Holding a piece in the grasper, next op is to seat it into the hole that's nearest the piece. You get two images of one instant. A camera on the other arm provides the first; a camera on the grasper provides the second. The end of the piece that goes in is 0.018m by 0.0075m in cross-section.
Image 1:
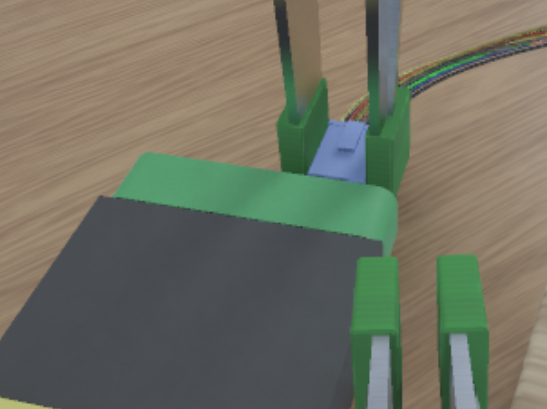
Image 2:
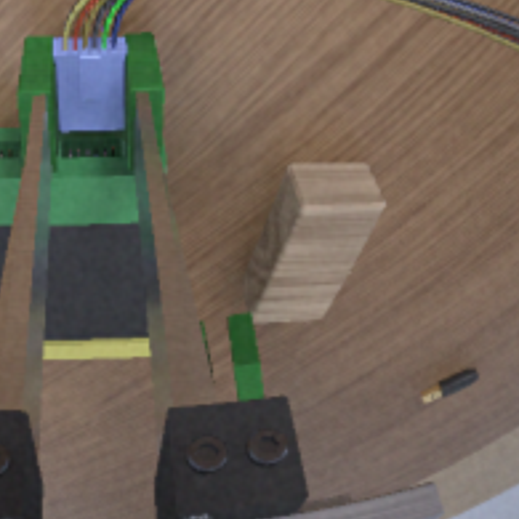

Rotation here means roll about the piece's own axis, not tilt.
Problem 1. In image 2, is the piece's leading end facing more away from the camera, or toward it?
Away
